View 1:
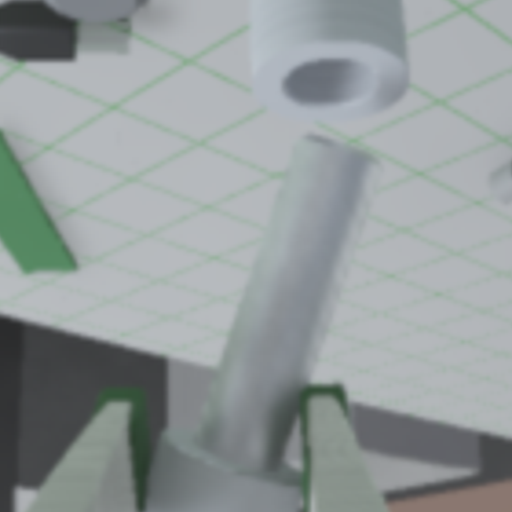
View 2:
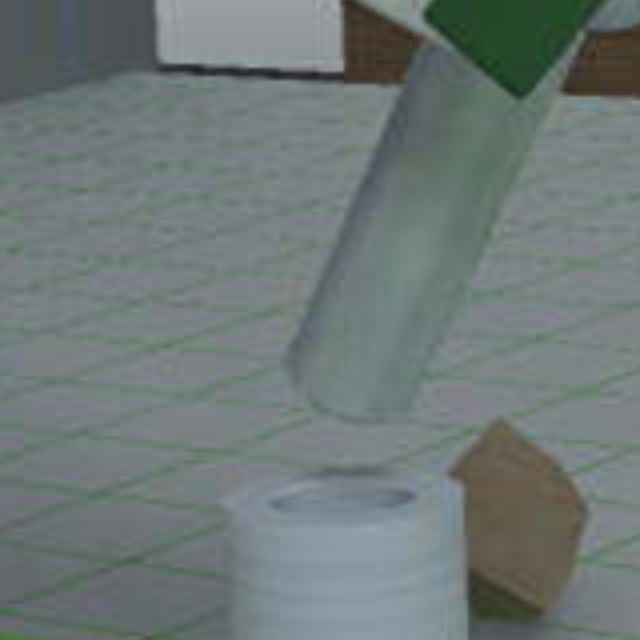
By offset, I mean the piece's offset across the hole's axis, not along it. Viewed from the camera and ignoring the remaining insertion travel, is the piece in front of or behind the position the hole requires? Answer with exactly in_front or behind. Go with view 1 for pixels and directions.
behind
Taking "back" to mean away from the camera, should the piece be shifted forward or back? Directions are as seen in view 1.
forward
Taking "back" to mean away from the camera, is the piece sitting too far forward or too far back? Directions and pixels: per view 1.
too far back
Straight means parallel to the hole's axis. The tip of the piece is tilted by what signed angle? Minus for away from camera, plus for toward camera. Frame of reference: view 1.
+20°
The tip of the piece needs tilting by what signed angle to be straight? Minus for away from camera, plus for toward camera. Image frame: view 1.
-20°
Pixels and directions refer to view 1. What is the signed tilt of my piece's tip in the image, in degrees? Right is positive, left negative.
22°
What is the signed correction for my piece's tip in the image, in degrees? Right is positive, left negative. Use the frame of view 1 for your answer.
-22°
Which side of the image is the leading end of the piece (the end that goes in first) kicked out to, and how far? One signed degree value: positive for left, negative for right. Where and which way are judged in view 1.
-22°
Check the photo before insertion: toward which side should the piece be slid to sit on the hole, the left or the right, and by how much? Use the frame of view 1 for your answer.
The left, 1.5 mm
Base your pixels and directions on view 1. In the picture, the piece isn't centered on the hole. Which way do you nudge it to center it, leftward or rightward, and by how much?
Leftward, 1.5 mm
